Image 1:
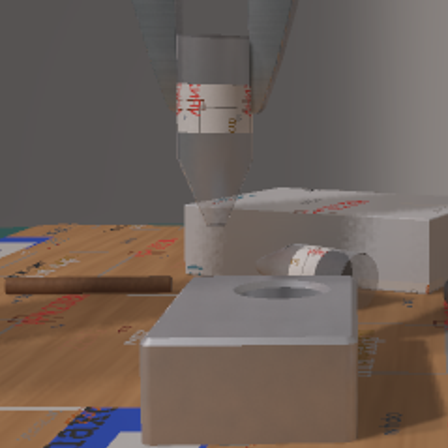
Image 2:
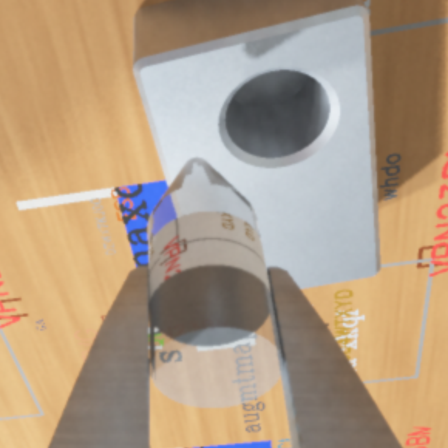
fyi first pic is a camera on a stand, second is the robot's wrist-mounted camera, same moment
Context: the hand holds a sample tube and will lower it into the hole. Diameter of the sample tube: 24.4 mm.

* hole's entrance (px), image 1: (282, 289)
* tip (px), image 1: (215, 225)
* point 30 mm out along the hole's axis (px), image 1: (281, 198)
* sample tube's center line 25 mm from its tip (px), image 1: (215, 149)
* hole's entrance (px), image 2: (278, 120)
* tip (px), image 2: (196, 167)
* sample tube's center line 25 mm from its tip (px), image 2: (203, 236)
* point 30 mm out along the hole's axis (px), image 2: (295, 193)
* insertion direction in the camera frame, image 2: [0.02, -0.71, 0.71]
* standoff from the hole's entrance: 20.4 mm
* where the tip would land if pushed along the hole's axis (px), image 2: (192, 119)
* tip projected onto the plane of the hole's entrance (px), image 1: (216, 285)
